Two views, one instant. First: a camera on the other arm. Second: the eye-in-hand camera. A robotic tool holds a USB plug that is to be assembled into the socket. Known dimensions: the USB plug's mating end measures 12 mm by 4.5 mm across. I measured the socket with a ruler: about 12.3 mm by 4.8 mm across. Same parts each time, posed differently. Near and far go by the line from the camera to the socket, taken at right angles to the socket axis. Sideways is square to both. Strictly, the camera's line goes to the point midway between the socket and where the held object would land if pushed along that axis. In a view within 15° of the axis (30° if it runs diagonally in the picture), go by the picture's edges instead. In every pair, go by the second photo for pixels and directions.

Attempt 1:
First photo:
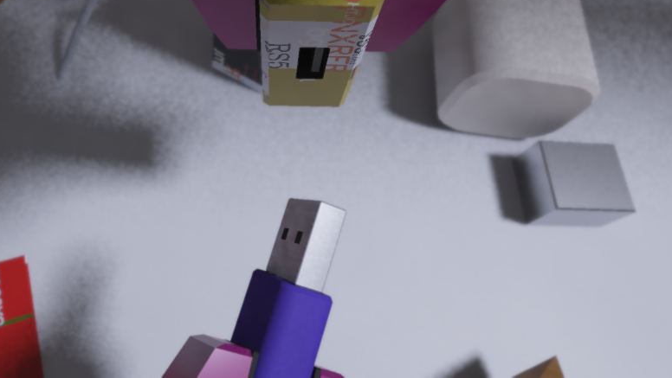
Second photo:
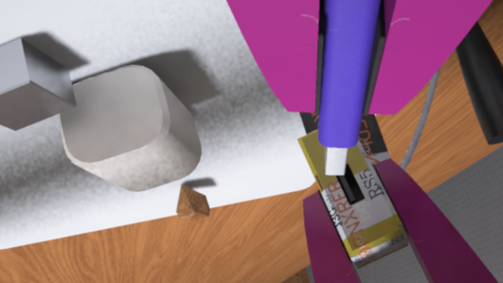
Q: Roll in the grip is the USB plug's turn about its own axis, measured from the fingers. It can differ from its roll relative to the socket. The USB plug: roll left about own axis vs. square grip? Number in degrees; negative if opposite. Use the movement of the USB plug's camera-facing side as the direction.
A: 0
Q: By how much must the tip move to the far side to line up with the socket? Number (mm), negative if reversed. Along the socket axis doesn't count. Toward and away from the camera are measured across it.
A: 1.6
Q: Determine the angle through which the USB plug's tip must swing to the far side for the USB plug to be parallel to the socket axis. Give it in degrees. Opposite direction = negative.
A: 6
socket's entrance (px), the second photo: (348, 184)

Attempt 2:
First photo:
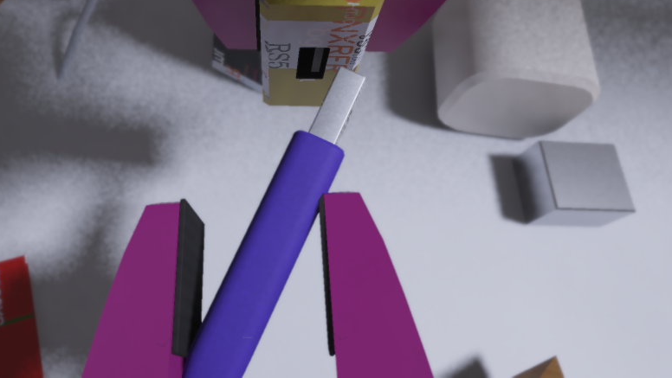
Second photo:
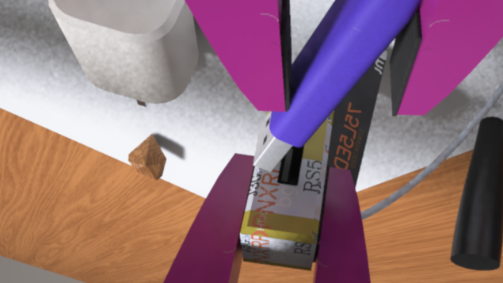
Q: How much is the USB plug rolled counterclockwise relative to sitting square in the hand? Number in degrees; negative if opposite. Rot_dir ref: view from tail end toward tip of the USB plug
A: -3
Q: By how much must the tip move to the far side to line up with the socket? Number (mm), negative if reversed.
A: -1.4
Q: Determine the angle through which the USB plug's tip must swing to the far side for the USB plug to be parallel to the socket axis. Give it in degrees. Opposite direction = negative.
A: 2
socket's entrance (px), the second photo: (291, 163)
